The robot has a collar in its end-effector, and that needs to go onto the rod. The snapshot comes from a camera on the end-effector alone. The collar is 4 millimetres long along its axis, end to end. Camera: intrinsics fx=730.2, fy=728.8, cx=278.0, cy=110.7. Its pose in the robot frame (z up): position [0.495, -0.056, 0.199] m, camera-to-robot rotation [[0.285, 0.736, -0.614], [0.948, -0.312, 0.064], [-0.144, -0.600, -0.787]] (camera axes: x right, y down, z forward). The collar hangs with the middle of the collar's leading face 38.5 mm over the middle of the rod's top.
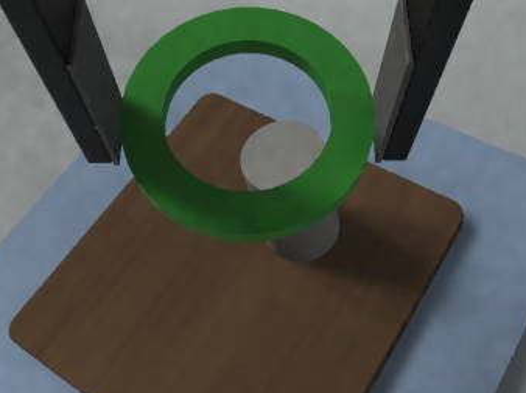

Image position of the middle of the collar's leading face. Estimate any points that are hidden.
[248, 123]
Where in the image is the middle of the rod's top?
[283, 155]
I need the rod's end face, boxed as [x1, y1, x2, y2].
[240, 120, 327, 193]
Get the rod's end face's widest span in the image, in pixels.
87 px
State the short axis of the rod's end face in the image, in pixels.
72 px
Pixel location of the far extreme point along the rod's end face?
[273, 122]
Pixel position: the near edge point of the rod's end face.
[293, 191]
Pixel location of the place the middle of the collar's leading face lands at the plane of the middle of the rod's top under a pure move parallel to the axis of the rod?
[280, 228]
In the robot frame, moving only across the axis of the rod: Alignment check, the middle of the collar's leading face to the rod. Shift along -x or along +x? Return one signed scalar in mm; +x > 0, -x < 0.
-17.7
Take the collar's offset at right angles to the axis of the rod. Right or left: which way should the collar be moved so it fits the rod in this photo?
right
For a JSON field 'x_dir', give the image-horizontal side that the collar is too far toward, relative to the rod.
left
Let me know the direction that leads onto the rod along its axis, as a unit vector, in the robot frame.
[0.00, 0.00, -1.00]
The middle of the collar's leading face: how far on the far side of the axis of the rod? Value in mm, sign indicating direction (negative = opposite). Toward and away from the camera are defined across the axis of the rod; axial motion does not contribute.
-18.0
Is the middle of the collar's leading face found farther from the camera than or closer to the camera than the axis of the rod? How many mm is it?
closer, 18.0 mm
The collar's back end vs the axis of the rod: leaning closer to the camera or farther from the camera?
closer
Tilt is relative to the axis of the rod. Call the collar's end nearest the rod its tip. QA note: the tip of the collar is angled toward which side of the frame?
Left
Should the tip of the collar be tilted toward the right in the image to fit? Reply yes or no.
yes
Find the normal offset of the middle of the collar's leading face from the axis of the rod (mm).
18.7 mm
